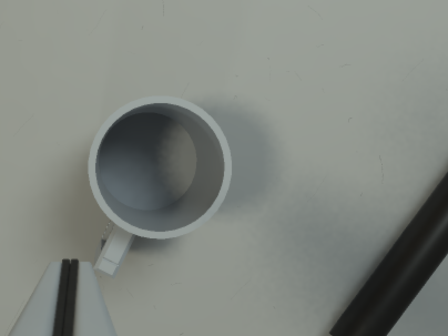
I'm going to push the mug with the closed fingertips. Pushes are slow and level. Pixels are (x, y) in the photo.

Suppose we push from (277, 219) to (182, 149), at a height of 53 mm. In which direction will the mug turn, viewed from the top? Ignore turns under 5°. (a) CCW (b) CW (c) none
a
